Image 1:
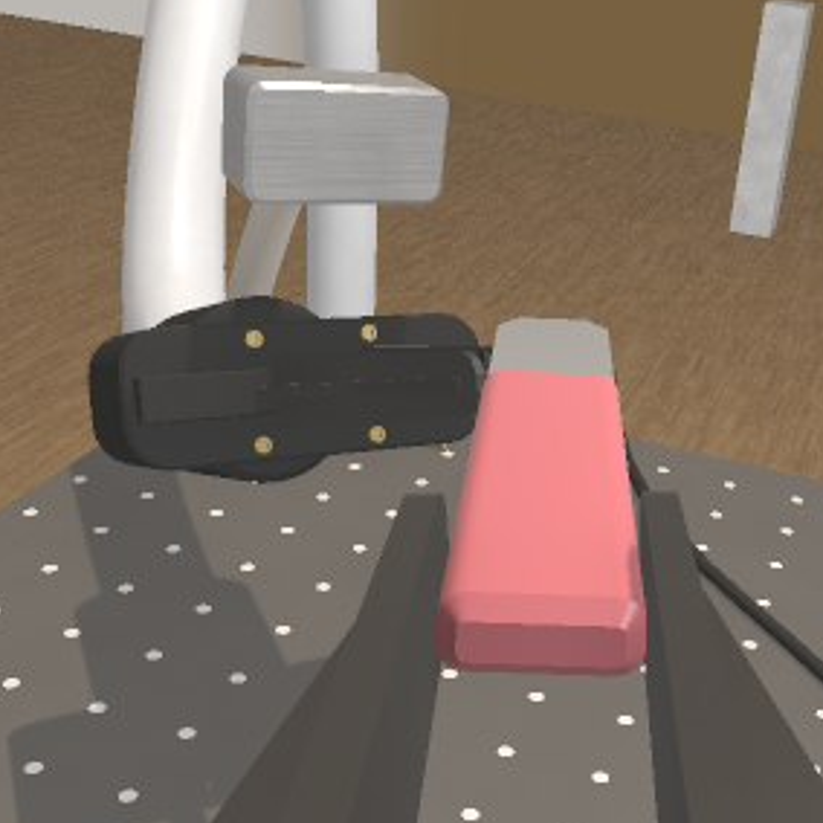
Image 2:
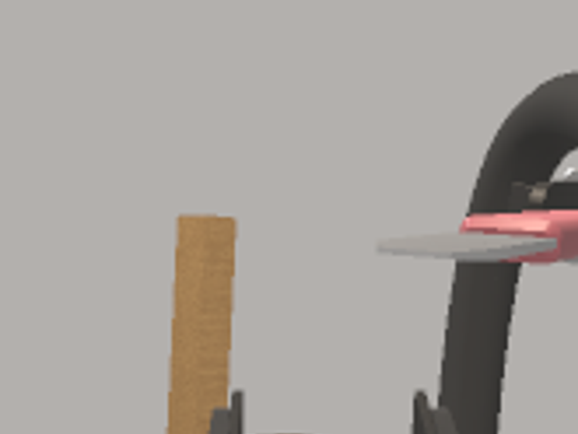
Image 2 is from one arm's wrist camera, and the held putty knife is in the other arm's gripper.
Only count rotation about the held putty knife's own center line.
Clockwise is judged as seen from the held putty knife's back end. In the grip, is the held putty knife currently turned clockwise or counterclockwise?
clockwise
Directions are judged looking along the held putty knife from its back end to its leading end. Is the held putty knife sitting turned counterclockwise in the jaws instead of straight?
no
